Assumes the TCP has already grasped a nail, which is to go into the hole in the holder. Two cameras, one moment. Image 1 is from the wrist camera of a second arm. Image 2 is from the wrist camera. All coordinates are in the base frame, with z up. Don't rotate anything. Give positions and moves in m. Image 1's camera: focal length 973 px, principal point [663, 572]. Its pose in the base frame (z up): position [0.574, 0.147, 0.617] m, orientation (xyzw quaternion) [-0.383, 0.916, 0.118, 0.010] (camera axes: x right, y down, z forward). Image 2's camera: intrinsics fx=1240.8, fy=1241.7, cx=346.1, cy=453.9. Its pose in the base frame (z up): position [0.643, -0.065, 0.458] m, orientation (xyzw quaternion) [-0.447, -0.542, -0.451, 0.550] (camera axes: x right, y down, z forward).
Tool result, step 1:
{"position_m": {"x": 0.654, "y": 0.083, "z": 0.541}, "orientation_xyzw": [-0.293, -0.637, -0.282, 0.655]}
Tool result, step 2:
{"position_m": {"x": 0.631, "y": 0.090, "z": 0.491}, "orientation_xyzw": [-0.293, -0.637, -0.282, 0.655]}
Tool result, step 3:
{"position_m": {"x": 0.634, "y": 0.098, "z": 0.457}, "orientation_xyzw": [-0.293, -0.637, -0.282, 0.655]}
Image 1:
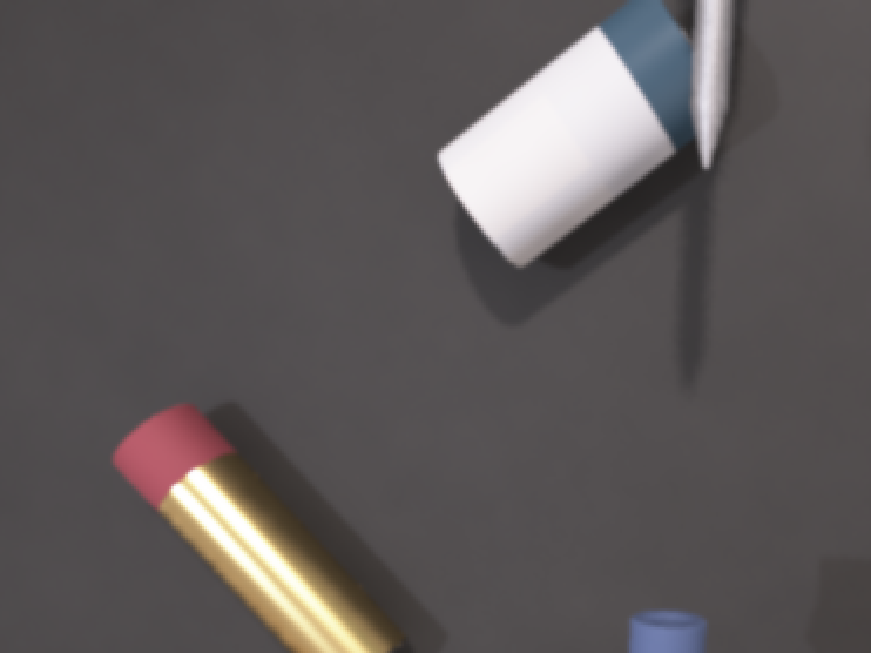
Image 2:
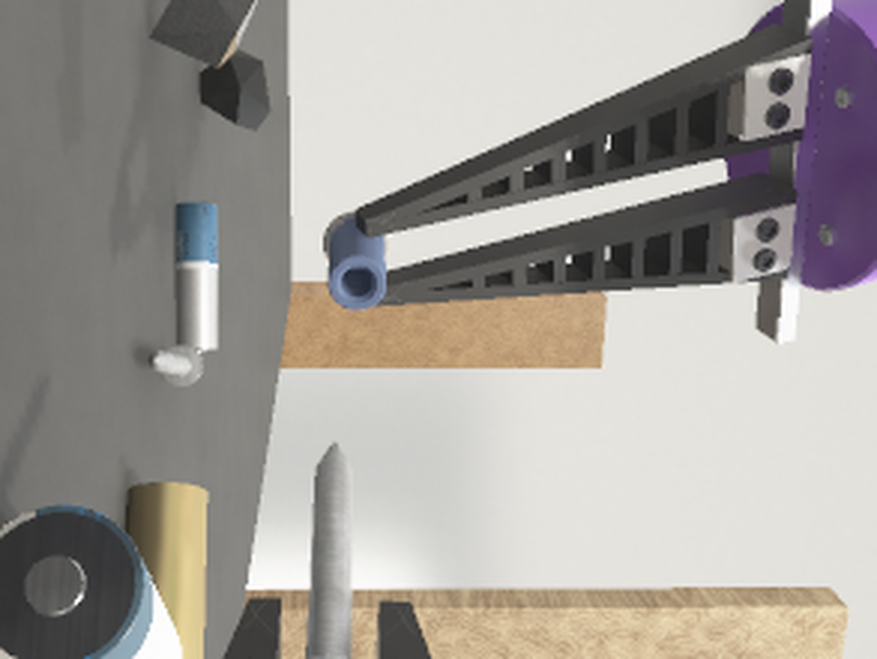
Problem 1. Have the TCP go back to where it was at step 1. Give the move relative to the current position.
{"x": 0.020, "y": -0.015, "z": 0.084}
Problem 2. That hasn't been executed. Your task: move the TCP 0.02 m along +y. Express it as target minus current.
{"x": 0.000, "y": 0.020, "z": 0.000}
